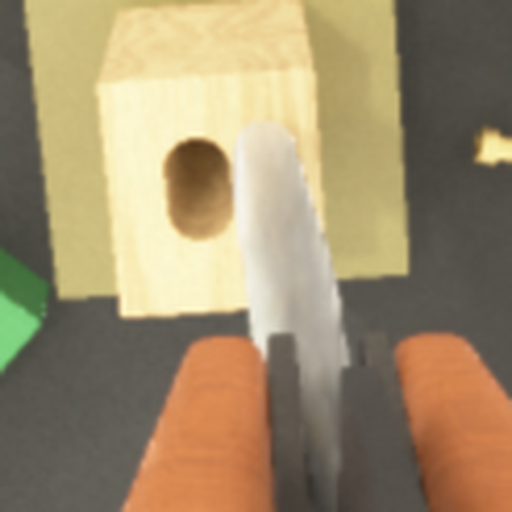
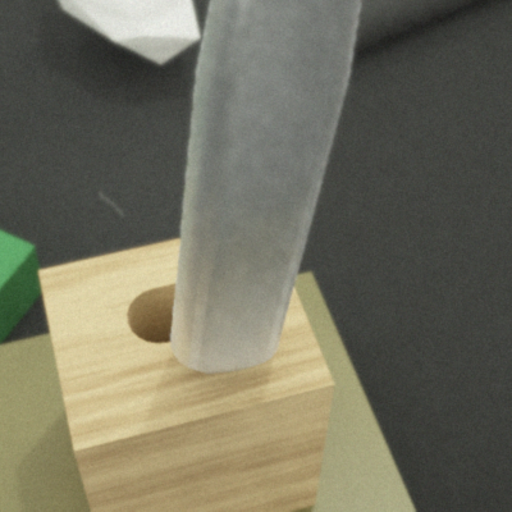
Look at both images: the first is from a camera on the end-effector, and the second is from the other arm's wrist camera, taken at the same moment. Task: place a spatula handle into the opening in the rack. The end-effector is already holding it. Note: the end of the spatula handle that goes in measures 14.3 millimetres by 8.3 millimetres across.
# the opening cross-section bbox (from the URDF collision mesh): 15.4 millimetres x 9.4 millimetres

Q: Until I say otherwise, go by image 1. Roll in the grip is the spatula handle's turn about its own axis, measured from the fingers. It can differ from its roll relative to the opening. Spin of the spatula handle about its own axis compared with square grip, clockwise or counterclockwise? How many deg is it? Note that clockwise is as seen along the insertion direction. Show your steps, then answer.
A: Across its leading end, its midline runs from [244, 163] to [280, 163]
Square in the fingers, that would run from [244, 164] to [280, 163]
So it's rolled about 2° clockwise
Answer: 2° clockwise
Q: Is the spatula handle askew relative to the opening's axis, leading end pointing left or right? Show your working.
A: Leading end at [262, 163]
50 mm back along its center line: [292, 298]
If it were straight, that would be at [272, 341]
The difference has a component of 18.9 px right
At about 9.72 px/mm, that's 18.9 / 9.72 = 1.9 mm
Its back end leans asin(1.9 / 50) = 2° that way, so its leading end points left
Answer: left
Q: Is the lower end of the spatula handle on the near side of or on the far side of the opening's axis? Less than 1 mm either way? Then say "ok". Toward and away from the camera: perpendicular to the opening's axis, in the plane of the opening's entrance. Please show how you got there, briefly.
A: Image 1: leading end at [262, 163], opening at [198, 189]
Image 2: leading end at [222, 355], opening at [181, 309]
Let g be the gap along the axis, d the offset away from image 1's camera, and s the offset to the right in image 1
s ≈ 8.8 mm
In image 1 it looks -4.0 mm out along the axis: 0.38 g + 0.92 d - 0.05 s = -4.0
In image 2 it looks -6.5 mm out along the axis: 0.57 g - 0.09 d - 0.82 s = -6.5
Solving: g = 0.6 mm, d = -4.1 mm
Answer: near side
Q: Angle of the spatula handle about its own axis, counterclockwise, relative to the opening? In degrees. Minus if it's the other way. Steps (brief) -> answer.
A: Across its leading end, its midline runs from [244, 163] to [280, 163]
Matched to the opening, that would run from [244, 165] to [280, 162]
So it's rolled about 5° clockwise
Answer: -5
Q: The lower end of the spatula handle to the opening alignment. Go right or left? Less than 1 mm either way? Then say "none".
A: left
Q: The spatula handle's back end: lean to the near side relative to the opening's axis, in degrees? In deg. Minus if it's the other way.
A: +5
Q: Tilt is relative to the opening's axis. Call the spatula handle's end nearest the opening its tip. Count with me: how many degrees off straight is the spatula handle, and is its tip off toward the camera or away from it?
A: 5 degrees, away from the camera.
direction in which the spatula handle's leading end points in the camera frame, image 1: [-0.03, -0.13, 0.99]
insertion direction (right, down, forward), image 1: [0.01, -0.22, 0.98]
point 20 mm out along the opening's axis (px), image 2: [174, 217]
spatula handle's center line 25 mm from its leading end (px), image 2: [242, 242]
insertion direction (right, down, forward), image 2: [0.03, 0.65, 0.76]
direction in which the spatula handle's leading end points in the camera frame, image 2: [-0.07, 0.64, 0.77]
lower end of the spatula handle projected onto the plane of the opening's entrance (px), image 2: [222, 358]
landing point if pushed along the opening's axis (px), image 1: [262, 162]
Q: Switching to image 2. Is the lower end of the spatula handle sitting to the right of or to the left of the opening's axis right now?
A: right
